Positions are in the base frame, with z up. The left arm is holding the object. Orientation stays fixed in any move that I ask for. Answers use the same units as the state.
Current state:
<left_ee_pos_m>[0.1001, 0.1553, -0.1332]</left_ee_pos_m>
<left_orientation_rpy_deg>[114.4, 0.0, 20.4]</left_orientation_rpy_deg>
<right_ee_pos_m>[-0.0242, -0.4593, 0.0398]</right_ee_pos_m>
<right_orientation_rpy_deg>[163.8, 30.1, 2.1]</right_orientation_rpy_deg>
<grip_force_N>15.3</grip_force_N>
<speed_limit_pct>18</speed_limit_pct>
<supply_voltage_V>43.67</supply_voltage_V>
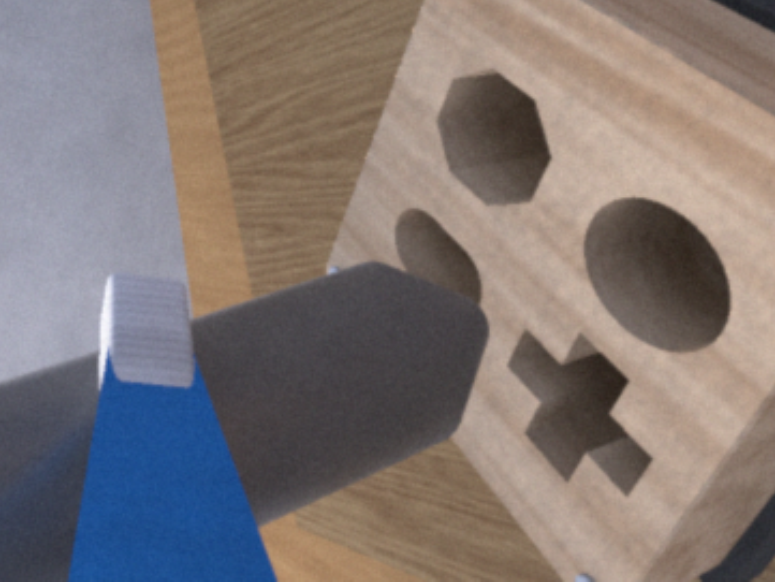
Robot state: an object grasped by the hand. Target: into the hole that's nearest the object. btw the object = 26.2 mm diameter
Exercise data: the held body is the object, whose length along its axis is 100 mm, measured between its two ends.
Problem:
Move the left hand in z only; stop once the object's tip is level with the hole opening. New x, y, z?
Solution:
[0.1001, 0.1553, -0.1775]
